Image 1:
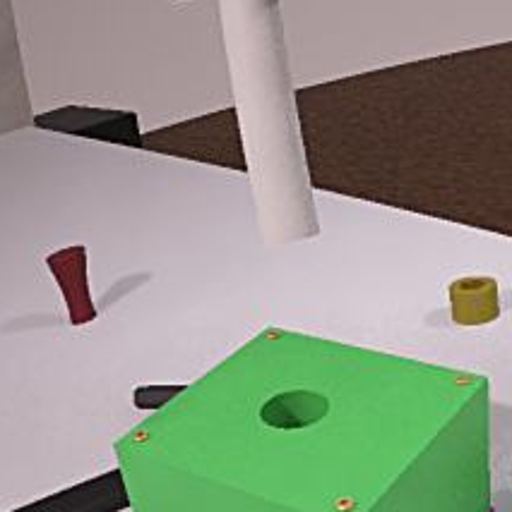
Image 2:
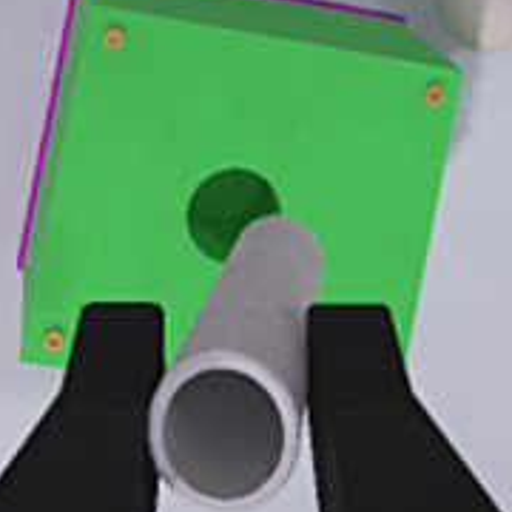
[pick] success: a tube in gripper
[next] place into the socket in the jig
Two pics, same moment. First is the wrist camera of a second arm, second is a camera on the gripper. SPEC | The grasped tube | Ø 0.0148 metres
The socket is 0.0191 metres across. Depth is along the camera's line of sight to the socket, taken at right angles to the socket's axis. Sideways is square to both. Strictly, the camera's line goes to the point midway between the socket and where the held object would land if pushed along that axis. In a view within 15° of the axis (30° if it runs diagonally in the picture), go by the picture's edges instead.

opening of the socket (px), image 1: (294, 408)
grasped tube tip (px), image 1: (291, 239)
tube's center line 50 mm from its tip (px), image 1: (255, 45)
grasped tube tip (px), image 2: (277, 262)
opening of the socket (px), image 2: (234, 216)
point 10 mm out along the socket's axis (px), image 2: (241, 234)
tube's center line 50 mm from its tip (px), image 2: (255, 331)
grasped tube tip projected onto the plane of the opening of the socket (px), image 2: (237, 172)
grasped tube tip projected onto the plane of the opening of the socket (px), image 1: (309, 392)
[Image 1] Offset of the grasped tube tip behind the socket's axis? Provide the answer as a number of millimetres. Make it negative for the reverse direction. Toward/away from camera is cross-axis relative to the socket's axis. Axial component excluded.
7
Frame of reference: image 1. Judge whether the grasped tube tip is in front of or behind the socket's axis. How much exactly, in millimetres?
behind, 7 mm
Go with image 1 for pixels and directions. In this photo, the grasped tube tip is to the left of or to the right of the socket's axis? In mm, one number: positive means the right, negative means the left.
5
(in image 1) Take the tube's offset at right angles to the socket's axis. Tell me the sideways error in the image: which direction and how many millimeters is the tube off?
Right, 5 mm
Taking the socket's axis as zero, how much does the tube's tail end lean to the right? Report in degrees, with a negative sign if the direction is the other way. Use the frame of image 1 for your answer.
-6
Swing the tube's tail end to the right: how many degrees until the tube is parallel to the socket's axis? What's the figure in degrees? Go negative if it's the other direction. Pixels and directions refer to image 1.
6
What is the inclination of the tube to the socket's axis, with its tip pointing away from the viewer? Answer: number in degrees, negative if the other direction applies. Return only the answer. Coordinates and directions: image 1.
-17
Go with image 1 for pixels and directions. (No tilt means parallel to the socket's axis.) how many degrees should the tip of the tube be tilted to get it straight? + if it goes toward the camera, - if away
-17°
